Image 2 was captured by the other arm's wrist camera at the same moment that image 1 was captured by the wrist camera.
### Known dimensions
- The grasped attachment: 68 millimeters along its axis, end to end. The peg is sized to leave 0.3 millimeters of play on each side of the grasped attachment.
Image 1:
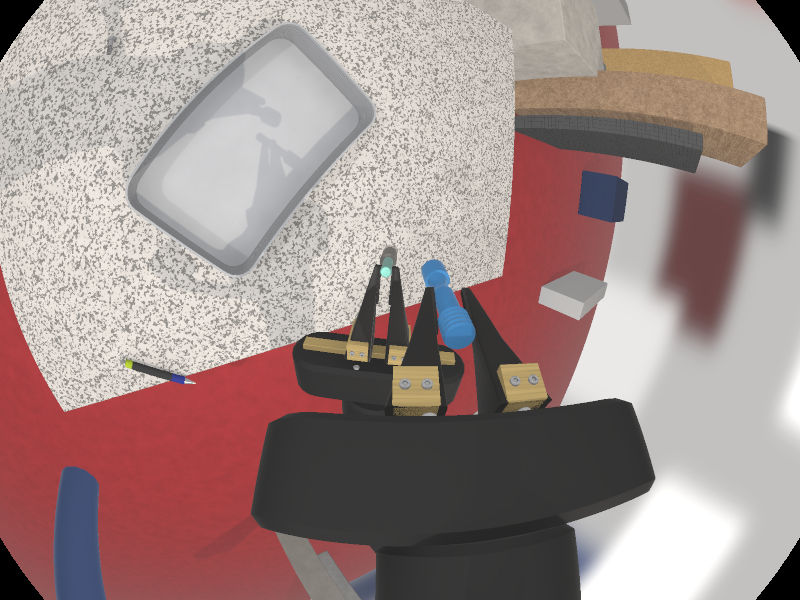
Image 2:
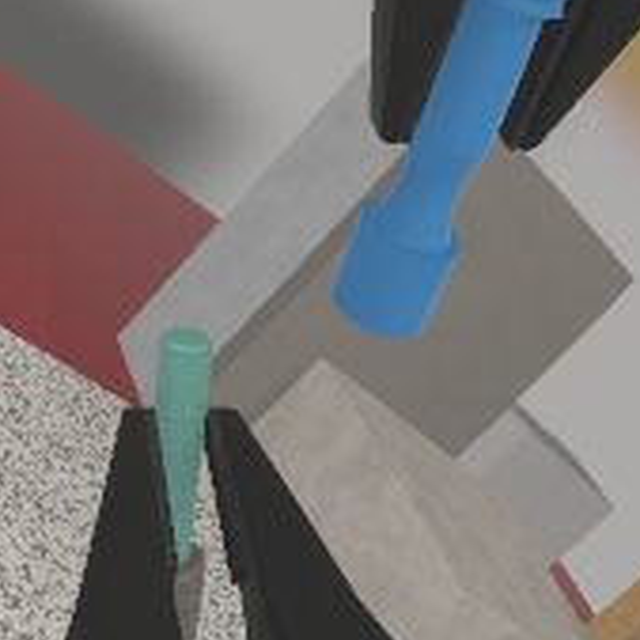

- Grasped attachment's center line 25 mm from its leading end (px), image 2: (435, 170)
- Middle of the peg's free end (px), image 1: (385, 272)
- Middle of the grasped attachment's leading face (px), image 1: (432, 269)
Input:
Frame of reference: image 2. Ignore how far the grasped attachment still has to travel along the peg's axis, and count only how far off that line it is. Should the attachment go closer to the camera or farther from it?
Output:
Closer
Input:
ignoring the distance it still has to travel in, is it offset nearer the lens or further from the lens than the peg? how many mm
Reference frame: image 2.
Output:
further from the lens, 14 mm
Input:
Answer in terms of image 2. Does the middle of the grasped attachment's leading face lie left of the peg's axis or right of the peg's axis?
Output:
Right
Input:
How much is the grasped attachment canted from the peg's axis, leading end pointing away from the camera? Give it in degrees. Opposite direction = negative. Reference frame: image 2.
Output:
12.4
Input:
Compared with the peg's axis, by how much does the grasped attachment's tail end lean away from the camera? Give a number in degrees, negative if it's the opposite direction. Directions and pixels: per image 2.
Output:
-12.4
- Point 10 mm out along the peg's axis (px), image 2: (191, 272)
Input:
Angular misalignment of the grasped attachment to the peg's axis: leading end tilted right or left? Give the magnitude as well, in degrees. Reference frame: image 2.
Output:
11.4° left
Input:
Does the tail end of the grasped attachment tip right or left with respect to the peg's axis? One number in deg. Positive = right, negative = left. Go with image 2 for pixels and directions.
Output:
11.4
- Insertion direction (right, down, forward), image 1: [0.00, -0.31, 0.95]
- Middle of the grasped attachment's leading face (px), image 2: (378, 306)
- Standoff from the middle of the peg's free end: 3 mm
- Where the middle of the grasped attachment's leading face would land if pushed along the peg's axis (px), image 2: (375, 324)
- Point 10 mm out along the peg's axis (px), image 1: (385, 275)
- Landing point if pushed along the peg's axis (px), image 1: (432, 269)
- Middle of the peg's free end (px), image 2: (186, 336)
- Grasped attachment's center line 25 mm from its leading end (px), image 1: (441, 289)
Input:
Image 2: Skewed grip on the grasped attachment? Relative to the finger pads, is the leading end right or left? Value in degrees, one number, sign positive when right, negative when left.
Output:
-6.0
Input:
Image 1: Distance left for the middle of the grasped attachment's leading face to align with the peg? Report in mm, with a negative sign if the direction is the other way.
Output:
31
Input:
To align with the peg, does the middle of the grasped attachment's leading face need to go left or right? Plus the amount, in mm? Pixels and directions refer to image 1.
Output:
31 mm left
